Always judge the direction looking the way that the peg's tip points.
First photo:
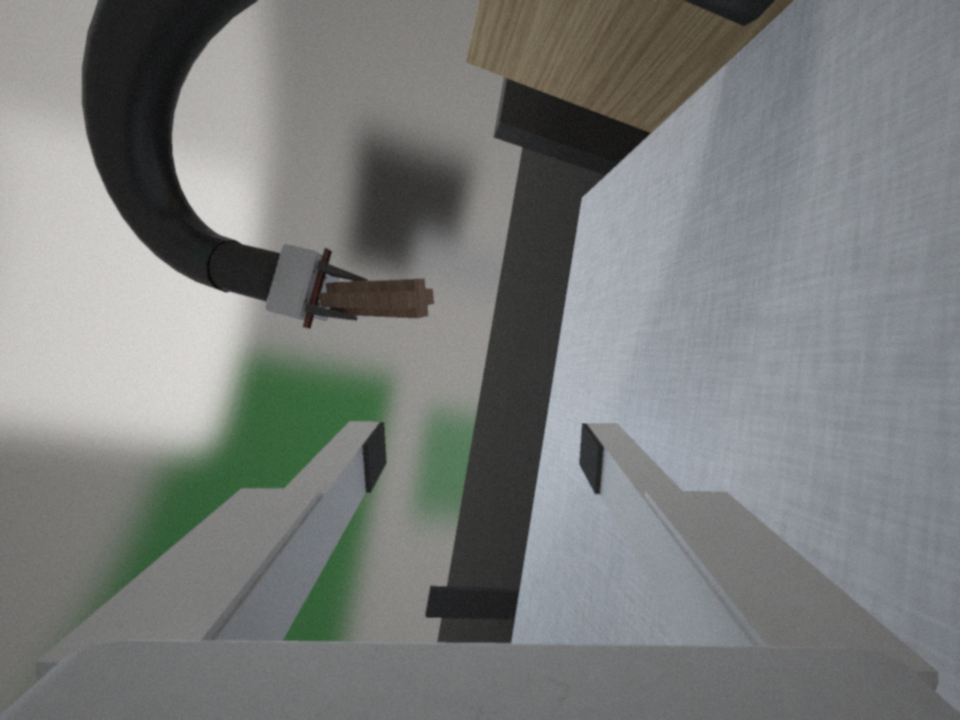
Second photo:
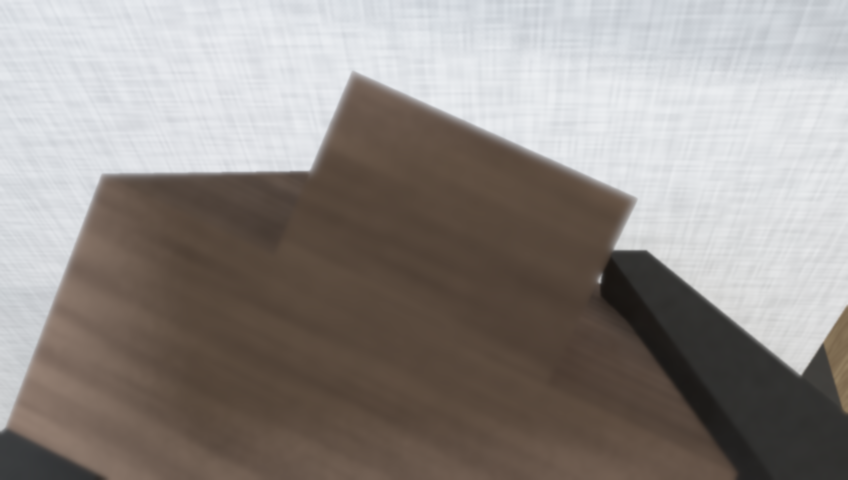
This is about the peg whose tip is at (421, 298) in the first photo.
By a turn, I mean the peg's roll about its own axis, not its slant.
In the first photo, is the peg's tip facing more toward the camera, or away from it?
Toward
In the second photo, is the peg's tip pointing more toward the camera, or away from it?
Away
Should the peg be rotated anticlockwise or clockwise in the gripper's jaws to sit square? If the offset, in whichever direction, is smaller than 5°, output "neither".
Anticlockwise
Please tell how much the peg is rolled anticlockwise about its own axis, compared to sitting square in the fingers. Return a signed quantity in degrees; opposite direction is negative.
-24
